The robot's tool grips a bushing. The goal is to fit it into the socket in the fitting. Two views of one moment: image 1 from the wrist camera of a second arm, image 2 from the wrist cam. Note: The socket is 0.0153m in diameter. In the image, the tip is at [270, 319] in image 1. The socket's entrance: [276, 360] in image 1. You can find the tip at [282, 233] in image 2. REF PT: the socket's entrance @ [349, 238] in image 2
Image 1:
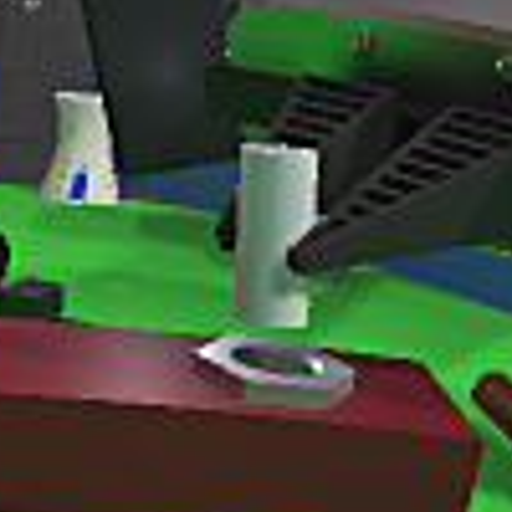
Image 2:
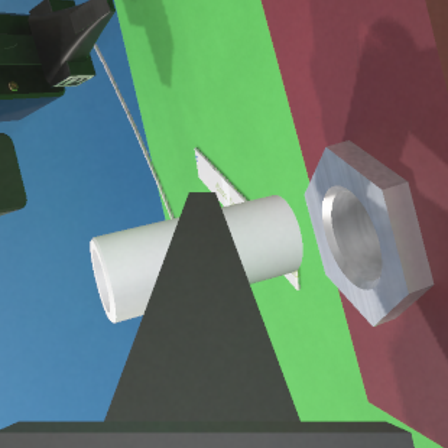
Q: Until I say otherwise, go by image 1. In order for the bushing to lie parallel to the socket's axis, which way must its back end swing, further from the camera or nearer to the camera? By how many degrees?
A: nearer, 4 deg

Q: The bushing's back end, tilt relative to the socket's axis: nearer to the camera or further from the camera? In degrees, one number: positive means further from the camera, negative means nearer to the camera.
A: 4

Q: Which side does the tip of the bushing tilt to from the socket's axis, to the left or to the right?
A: right

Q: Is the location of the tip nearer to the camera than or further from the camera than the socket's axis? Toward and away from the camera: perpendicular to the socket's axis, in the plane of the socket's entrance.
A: nearer

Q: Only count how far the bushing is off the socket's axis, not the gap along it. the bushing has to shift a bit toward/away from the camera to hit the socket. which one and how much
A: away, 5.6 mm
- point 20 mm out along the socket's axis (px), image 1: [291, 255]
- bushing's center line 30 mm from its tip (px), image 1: [279, 151]
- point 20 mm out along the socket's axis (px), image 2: [235, 276]
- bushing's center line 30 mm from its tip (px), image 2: [104, 279]
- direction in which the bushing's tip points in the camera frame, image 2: [0.93, -0.22, 0.31]
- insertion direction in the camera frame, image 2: [0.93, -0.28, 0.23]
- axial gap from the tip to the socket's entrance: 9.0 mm
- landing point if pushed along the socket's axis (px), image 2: [330, 218]
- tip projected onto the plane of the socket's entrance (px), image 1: [263, 366]
